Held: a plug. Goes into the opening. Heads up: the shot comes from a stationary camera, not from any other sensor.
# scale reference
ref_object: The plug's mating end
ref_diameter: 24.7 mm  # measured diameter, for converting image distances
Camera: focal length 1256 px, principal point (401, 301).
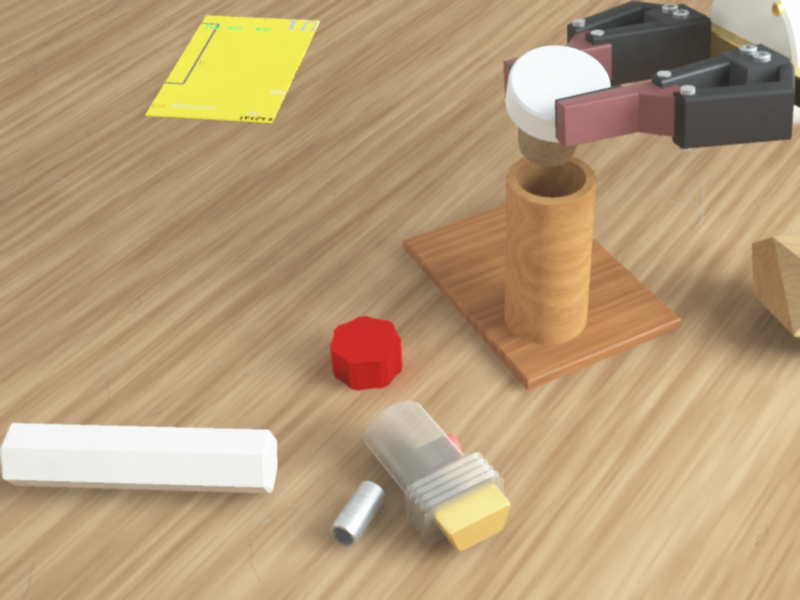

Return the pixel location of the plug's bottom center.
(546, 144)
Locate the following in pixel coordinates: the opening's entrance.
(551, 177)
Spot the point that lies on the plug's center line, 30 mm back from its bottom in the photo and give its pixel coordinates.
(558, 88)
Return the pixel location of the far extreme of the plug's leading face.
(548, 122)
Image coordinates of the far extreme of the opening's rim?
(551, 157)
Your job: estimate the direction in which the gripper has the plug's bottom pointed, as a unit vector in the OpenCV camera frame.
[-0.04, 0.54, 0.84]
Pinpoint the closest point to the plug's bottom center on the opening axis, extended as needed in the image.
(552, 155)
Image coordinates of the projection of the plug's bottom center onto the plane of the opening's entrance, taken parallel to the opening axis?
(545, 166)
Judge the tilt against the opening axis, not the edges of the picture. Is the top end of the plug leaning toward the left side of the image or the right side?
Right side
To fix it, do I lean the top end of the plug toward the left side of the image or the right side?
Left side
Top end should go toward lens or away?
away
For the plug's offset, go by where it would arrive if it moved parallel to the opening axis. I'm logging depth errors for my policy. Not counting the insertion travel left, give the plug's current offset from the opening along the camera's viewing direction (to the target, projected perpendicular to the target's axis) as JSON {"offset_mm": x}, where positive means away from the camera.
{"offset_mm": 7.1}
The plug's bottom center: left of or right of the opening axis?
left
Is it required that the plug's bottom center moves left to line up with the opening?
no
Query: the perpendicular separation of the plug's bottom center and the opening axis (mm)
7.4 mm
